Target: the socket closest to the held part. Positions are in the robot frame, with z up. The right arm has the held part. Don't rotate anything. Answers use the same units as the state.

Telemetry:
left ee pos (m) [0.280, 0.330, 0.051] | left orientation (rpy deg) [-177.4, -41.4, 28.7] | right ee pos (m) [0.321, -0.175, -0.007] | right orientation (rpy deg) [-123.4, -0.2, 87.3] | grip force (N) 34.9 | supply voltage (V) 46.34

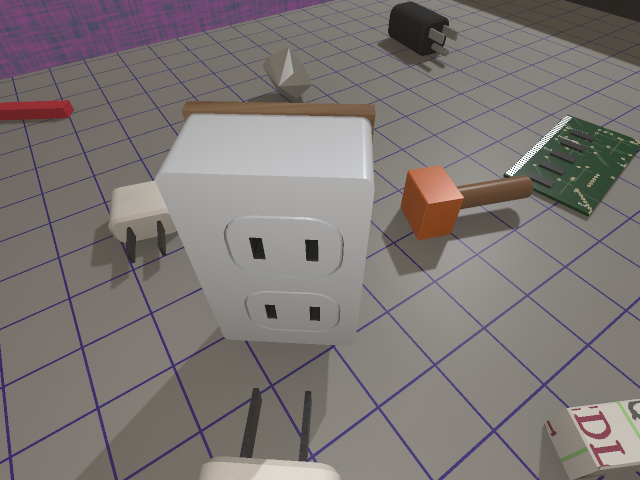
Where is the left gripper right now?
[0.280, 0.330, 0.051]
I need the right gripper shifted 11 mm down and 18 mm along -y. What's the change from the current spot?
[0.000, -0.018, -0.011]
